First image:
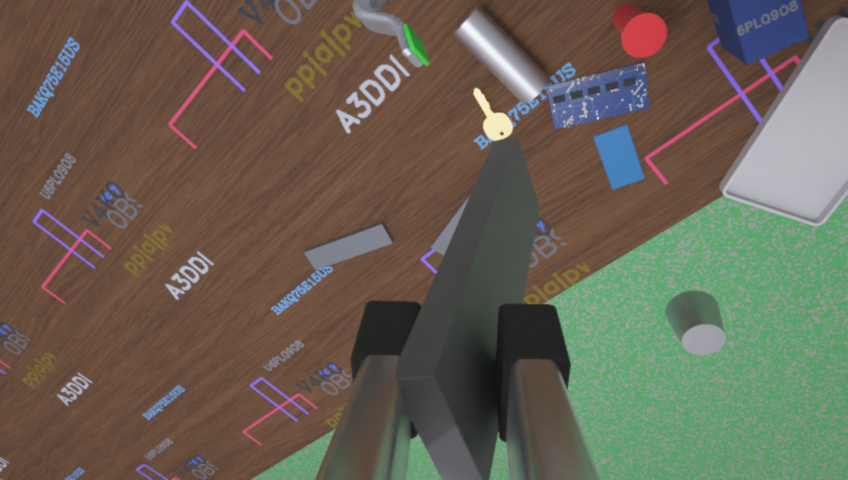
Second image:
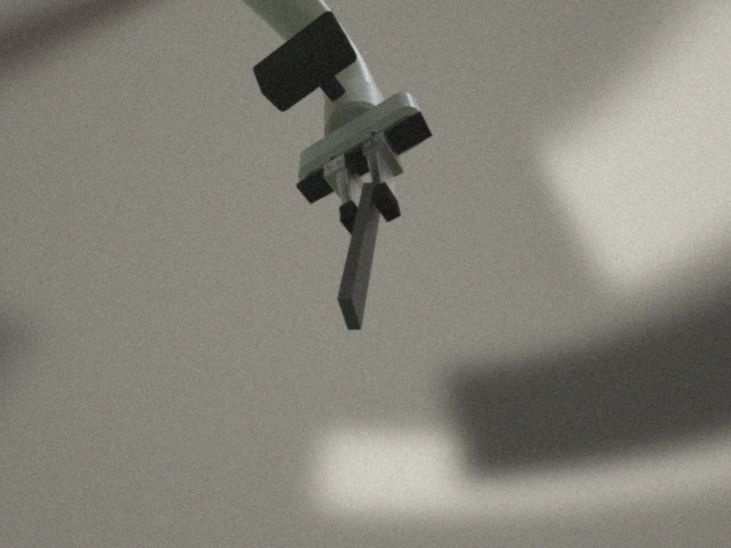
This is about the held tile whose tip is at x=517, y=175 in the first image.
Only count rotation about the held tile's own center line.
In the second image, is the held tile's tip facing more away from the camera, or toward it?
toward
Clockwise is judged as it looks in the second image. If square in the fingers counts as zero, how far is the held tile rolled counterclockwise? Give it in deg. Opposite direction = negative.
-20
